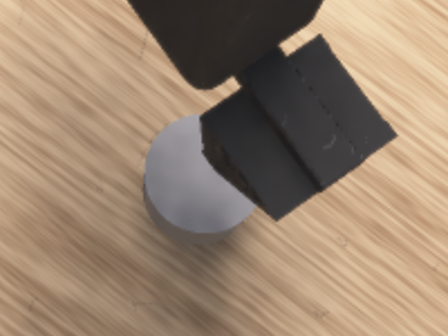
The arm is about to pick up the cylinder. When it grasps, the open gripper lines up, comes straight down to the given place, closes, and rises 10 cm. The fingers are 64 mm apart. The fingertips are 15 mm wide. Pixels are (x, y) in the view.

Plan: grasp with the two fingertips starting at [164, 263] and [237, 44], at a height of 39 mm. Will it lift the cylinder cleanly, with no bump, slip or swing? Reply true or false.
false
